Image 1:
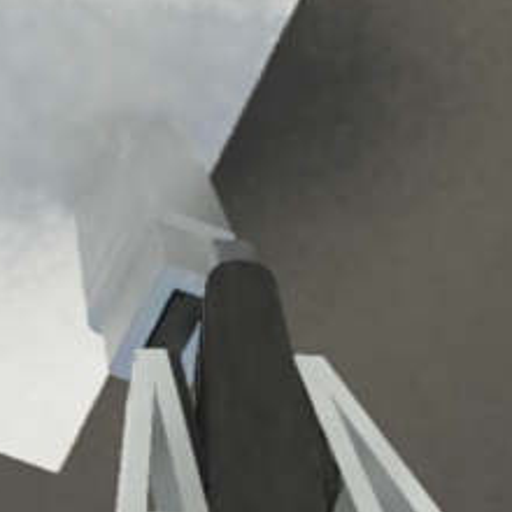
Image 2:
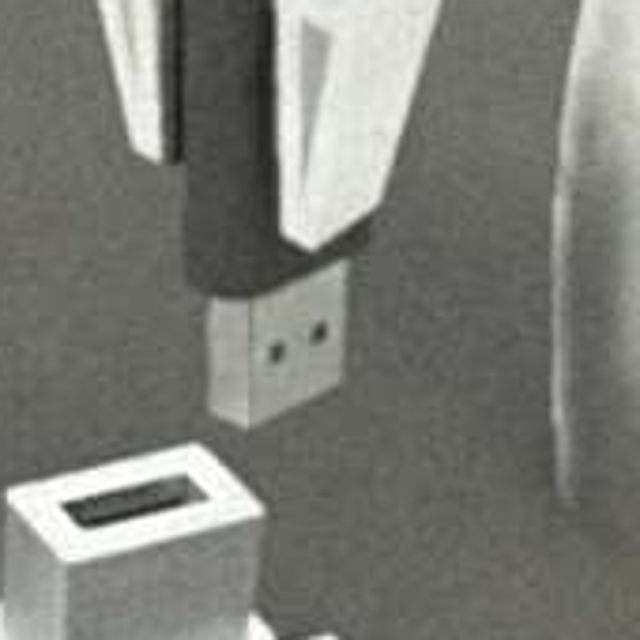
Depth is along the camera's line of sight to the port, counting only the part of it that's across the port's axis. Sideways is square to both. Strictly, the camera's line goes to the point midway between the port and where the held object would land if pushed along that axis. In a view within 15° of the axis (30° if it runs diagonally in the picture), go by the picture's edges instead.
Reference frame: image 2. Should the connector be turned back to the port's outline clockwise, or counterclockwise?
clockwise
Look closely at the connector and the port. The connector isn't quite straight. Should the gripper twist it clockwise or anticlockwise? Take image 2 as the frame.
clockwise
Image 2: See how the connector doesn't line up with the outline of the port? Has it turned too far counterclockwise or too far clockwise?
counterclockwise
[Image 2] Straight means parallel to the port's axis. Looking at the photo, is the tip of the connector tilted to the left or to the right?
To the right.
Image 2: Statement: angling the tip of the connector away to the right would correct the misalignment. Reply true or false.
false
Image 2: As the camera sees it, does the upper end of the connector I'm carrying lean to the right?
No
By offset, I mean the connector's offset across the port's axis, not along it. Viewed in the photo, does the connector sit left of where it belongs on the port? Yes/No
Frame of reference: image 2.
No
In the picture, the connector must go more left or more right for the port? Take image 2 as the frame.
More left
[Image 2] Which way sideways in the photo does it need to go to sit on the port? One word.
left
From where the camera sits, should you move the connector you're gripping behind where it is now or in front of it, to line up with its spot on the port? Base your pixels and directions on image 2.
In front
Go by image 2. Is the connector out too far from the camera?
Yes
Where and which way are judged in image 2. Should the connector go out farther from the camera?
No
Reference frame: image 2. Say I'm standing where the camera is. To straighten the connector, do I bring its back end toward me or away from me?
Toward
